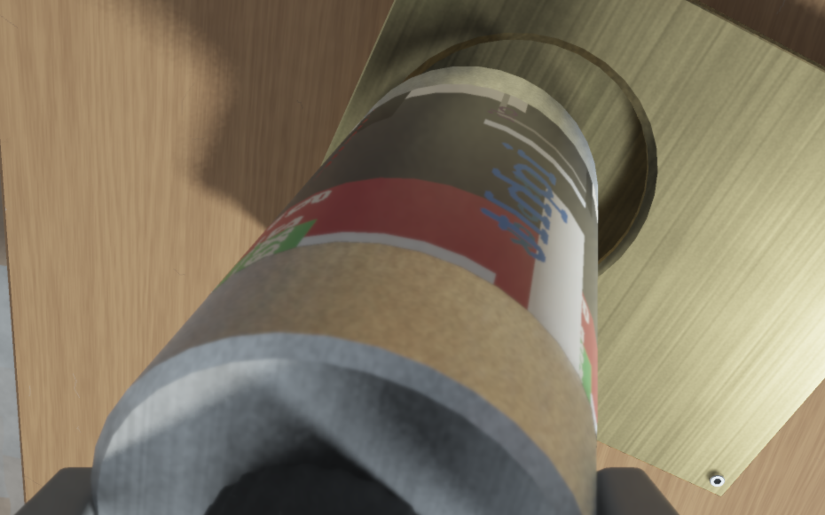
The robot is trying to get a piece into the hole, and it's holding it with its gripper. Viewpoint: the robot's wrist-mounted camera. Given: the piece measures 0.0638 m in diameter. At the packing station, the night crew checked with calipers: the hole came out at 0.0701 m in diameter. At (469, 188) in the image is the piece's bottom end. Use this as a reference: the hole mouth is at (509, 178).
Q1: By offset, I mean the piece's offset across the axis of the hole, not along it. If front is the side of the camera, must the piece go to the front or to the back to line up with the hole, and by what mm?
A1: To the front, 1 mm.
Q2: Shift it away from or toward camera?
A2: Toward
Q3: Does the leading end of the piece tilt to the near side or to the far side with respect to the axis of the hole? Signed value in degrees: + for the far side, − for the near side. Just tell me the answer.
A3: -0.6
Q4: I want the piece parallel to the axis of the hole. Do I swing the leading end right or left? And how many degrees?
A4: 6.0° left
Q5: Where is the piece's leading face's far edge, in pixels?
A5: (467, 291)
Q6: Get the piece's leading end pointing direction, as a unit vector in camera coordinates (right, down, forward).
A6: [0.20, -0.44, 0.88]
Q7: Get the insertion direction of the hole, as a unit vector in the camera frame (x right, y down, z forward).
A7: [0.10, -0.43, 0.90]
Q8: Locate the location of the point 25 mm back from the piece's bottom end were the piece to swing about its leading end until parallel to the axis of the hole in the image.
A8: (465, 228)
